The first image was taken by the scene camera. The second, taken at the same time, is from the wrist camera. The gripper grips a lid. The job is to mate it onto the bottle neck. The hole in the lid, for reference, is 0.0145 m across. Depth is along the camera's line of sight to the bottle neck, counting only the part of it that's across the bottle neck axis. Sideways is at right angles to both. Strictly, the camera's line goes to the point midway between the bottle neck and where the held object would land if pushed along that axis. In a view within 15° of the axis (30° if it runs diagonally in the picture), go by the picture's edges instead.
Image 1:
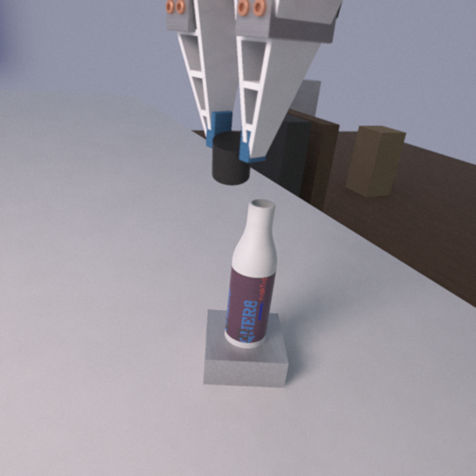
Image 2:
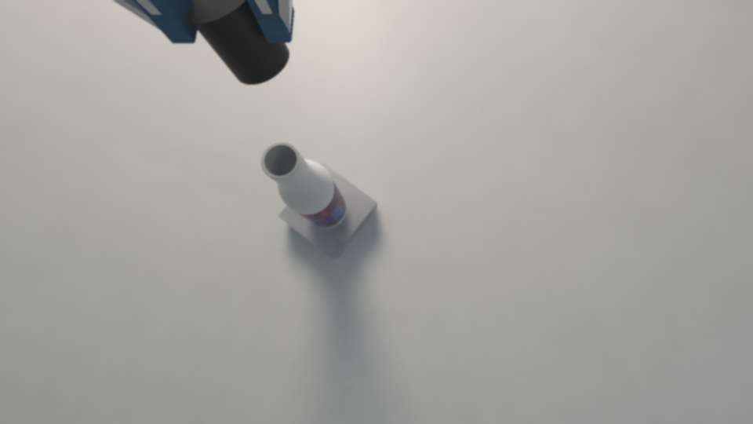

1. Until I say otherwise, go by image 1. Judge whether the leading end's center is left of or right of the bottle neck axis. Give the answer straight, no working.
left
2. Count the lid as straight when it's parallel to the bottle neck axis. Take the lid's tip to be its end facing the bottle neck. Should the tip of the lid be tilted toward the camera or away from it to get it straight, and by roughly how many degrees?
Toward the camera, 17°
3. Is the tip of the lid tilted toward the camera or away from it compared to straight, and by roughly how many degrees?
Away from the camera, 17°
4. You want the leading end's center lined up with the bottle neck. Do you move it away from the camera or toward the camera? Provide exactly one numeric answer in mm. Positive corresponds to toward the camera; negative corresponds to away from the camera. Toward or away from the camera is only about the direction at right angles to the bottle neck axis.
-15.9
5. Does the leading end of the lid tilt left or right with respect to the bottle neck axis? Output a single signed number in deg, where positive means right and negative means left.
1
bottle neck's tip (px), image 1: [262, 203]
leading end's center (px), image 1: [230, 175]
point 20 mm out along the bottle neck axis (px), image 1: [267, 165]
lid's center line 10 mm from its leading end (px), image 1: [231, 156]
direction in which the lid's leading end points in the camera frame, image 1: [-0.06, 0.74, 0.67]
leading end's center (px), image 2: [262, 63]
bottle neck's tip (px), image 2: [280, 160]
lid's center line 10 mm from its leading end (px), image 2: [240, 29]
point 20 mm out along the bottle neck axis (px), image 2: [253, 132]
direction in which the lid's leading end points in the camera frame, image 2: [0.21, 0.39, 0.90]
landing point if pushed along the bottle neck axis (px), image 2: [284, 99]
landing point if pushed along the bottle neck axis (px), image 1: [227, 211]
